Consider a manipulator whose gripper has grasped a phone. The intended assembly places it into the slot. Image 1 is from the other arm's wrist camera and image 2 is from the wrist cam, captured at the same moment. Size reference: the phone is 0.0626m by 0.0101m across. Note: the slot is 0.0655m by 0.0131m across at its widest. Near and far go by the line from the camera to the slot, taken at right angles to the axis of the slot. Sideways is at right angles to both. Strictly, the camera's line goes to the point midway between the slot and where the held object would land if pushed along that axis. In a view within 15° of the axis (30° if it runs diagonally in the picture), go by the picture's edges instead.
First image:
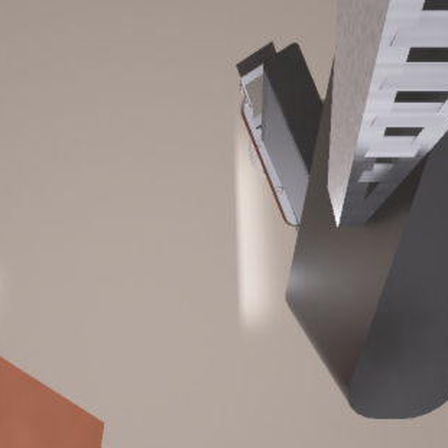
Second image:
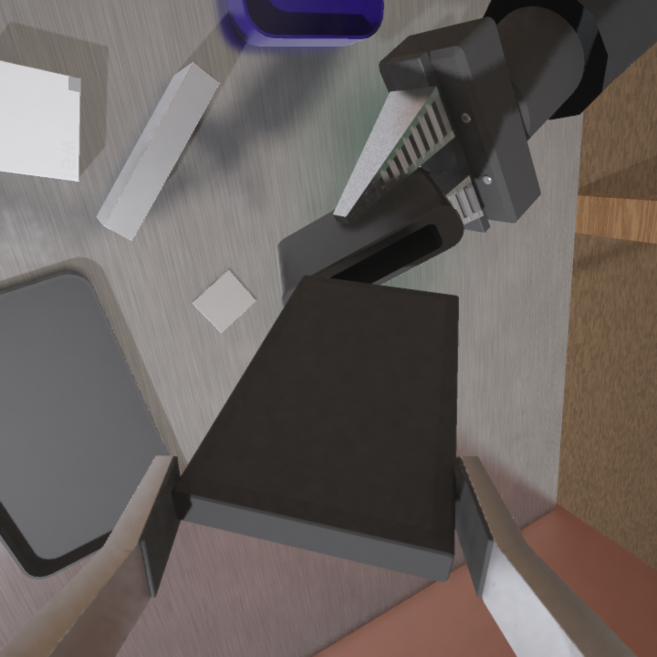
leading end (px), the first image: (323, 158)
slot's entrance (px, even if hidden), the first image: (350, 169)
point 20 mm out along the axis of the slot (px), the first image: (321, 156)
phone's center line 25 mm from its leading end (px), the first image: (313, 168)
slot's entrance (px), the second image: (369, 270)
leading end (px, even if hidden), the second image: (377, 295)
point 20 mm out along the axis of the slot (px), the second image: (379, 296)
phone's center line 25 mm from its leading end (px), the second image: (367, 328)
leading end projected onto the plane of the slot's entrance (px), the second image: (368, 270)
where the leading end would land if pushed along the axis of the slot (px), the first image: (351, 171)
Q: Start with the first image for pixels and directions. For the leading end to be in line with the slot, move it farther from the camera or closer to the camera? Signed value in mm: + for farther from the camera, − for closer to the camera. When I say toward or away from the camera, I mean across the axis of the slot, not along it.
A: -0.4
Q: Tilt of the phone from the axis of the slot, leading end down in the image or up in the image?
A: up
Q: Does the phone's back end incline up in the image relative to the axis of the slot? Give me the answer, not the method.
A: no
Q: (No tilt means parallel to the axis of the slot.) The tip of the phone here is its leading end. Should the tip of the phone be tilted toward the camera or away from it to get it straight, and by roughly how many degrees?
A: Away from the camera, 20°
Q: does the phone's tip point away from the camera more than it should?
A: no
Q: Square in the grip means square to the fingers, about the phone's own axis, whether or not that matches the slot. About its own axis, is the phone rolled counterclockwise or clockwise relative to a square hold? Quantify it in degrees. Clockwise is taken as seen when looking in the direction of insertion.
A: 1° clockwise
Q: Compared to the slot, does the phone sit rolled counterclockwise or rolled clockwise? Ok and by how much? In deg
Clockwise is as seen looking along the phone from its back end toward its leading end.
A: 30° clockwise
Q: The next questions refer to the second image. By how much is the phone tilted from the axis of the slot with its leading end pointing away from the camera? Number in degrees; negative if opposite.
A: 13
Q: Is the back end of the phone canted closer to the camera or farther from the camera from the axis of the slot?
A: closer
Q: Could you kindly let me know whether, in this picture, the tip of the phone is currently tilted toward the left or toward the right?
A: The tip is tilted toward the right.
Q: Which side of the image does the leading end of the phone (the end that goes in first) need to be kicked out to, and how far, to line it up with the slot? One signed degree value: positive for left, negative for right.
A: 17°
